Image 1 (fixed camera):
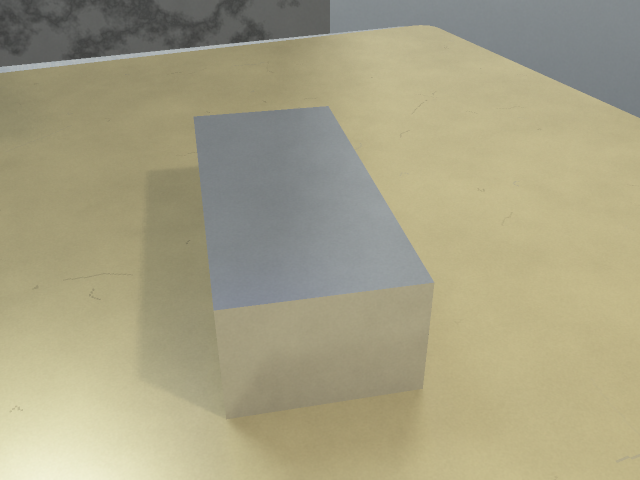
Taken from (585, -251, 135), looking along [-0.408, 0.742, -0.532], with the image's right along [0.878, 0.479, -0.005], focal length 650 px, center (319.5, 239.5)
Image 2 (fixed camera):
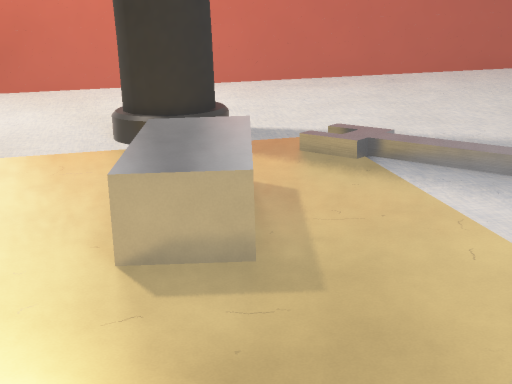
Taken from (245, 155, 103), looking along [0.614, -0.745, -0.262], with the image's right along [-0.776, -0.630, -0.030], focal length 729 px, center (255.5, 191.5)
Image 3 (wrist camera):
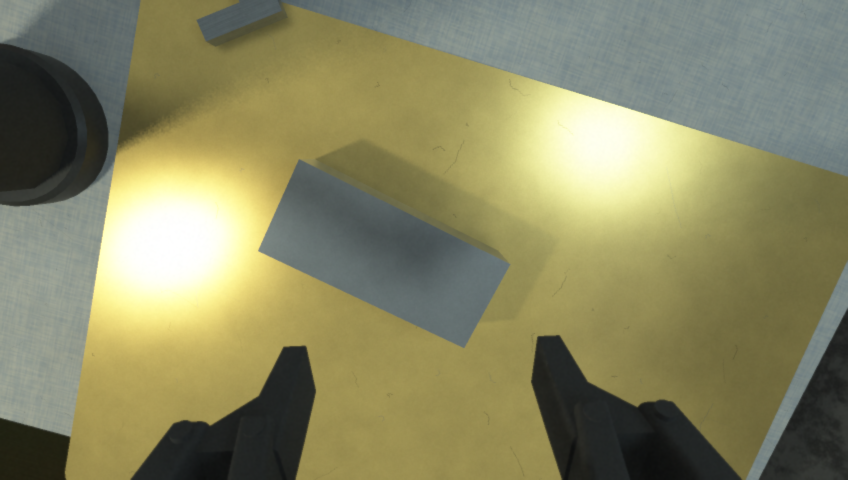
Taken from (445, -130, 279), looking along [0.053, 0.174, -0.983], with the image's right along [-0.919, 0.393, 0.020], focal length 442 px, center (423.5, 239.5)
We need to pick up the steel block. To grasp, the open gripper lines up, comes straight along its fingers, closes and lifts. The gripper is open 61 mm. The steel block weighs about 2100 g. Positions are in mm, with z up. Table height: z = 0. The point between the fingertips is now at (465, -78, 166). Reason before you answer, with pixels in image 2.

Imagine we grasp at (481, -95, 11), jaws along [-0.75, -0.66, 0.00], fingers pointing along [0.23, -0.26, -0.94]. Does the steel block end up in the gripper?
Open fingertips: (146, 193) and (271, 188)
Their height above the table: 11 mm
Way in: a finger hits the steel block at (136, 148).
Answer: No
